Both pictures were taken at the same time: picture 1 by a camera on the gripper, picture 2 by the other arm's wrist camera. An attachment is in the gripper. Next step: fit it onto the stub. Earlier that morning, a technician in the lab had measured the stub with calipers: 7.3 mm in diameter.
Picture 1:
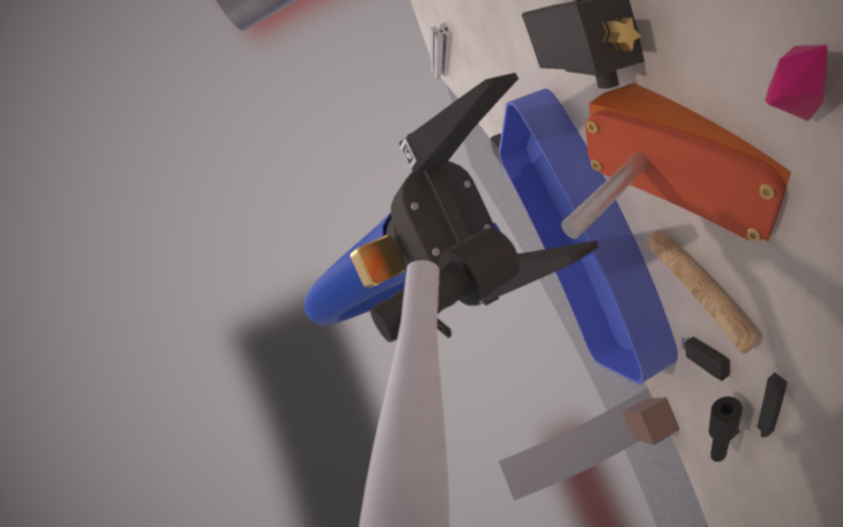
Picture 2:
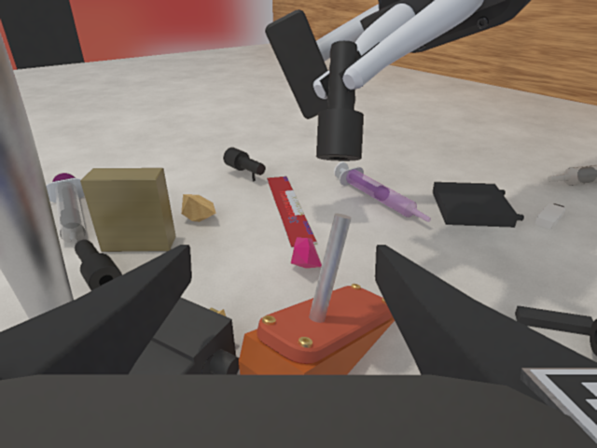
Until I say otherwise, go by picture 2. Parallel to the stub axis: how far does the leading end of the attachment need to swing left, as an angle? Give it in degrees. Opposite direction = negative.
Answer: 11

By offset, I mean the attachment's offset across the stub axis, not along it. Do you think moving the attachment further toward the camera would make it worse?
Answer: Yes

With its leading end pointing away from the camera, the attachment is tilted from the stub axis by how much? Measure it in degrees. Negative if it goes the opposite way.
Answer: -12

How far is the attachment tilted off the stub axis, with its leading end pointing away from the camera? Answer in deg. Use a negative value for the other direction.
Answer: -12
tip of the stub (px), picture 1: (569, 229)
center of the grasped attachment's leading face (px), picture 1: (499, 253)
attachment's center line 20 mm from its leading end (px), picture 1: (450, 283)
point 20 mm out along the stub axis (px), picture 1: (529, 267)
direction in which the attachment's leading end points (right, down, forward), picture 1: [0.79, -0.44, 0.43]
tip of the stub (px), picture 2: (343, 216)
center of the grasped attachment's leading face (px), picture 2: (338, 158)
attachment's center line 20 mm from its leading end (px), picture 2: (341, 107)
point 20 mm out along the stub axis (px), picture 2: (354, 169)
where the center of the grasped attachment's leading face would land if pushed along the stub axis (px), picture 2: (324, 214)
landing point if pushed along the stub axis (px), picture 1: (547, 212)
